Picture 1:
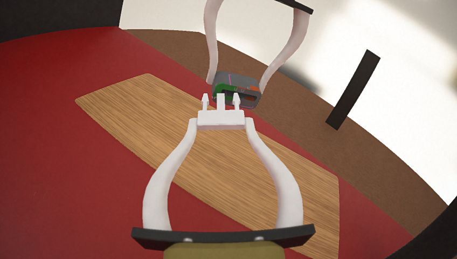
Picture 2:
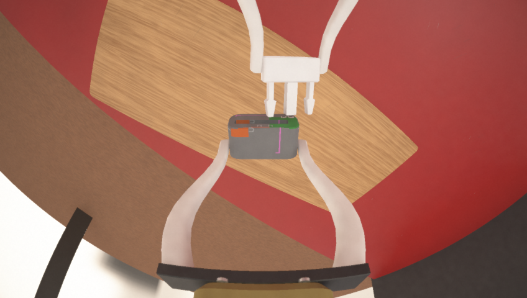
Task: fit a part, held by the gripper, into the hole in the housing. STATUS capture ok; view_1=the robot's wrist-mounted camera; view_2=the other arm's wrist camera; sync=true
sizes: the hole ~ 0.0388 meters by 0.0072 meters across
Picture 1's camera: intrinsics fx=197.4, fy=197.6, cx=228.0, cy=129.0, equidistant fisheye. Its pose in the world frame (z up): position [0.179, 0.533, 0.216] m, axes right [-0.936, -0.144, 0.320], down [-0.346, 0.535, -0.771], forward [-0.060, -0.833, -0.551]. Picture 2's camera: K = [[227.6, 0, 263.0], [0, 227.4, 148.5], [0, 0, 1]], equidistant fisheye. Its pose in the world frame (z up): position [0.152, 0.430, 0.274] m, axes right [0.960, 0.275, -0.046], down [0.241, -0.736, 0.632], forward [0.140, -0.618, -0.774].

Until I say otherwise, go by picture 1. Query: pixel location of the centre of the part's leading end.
[220, 95]
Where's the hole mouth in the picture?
[239, 95]
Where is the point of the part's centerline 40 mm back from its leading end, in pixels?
[221, 126]
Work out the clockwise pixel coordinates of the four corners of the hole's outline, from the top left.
[222, 89], [257, 96], [255, 101], [220, 94]
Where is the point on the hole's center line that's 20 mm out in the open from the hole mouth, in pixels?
[241, 107]
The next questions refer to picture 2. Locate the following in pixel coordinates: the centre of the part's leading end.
[289, 114]
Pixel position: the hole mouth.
[261, 121]
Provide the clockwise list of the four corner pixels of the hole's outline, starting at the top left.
[235, 119], [287, 119], [288, 123], [234, 123]
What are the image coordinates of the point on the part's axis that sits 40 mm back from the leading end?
[291, 58]
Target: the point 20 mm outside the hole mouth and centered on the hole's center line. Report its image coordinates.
[261, 95]
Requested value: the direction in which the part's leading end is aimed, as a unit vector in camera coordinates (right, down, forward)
[-0.01, 0.91, 0.42]
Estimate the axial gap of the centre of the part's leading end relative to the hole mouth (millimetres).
5.7 mm
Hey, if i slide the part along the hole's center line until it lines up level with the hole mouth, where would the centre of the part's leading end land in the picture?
[289, 121]
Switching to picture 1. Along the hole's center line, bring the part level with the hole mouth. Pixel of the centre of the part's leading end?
[220, 91]
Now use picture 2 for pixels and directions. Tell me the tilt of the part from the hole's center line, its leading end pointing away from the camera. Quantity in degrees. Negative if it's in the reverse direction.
-6
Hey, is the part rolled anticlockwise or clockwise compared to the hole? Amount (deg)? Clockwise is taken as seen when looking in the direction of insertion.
anticlockwise, 16°
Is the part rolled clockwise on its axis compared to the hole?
no
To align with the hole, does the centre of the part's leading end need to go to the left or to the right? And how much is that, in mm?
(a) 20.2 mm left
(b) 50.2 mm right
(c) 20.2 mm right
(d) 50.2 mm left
a
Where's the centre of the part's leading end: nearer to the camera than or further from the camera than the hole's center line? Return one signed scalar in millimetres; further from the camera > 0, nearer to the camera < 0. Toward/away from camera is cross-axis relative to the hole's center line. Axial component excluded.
+1.4
